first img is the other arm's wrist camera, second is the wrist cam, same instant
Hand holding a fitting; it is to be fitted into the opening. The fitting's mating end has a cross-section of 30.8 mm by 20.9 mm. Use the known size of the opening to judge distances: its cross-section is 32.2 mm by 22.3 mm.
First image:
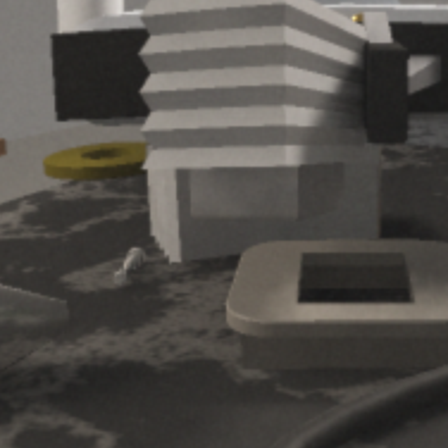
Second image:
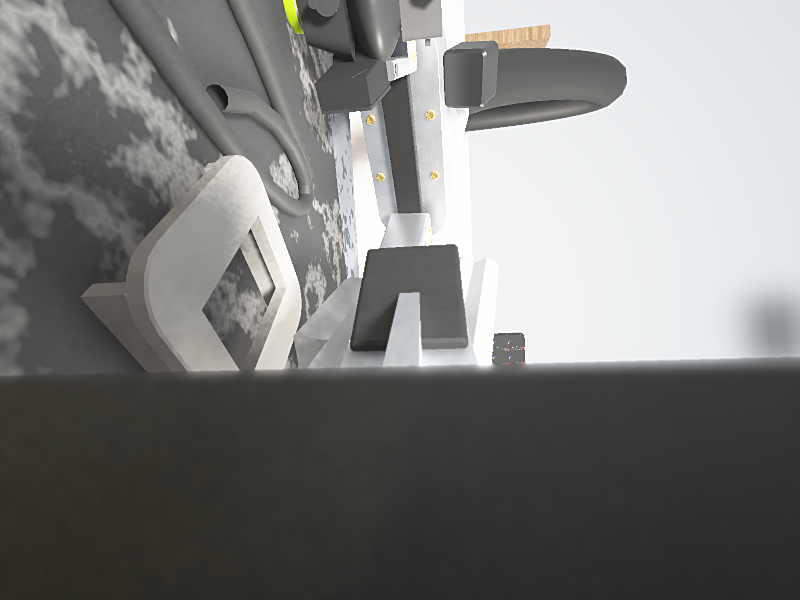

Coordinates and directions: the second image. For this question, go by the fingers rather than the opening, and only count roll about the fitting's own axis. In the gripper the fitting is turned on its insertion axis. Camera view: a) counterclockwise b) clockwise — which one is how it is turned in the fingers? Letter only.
b
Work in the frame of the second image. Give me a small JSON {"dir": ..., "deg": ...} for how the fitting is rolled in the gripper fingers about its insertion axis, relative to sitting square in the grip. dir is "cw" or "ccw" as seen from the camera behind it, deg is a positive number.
{"dir": "cw", "deg": 15.8}
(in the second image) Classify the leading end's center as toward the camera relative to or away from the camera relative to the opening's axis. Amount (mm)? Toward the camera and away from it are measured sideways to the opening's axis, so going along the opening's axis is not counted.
Away, 11.8 mm
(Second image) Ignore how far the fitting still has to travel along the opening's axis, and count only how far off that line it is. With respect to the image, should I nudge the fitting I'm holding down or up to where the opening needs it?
up
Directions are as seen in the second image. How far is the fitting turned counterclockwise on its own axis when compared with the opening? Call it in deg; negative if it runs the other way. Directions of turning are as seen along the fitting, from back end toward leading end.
-15.8
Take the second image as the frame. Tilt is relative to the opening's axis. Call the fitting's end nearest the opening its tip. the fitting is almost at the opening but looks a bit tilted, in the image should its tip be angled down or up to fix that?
its tip should be angled down.
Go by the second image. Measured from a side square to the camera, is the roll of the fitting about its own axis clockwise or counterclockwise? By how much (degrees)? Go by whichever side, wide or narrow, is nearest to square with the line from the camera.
Counterclockwise, 34.8°
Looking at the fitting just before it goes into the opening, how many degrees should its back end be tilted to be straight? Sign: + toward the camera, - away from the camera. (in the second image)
-7.3°
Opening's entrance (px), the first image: (354, 275)
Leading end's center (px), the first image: (272, 214)
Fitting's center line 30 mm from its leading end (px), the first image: (270, 62)
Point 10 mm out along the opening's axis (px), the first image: (354, 228)
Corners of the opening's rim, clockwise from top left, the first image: (301, 252), (403, 252), (415, 303), (295, 304)
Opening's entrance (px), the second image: (253, 296)
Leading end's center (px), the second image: (327, 339)
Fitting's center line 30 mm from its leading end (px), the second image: (446, 352)
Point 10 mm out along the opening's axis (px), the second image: (296, 294)
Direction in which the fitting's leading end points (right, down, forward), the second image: [-0.97, -0.09, 0.24]
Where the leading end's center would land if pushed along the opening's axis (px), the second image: (277, 340)
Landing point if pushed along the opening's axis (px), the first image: (274, 277)
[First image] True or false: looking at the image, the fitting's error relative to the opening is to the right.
False
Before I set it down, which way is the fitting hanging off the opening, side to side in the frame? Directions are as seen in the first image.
Left
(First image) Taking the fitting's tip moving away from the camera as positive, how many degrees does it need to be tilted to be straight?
10.5°
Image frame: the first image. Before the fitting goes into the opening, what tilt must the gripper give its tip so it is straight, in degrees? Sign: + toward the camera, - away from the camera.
-10.5°
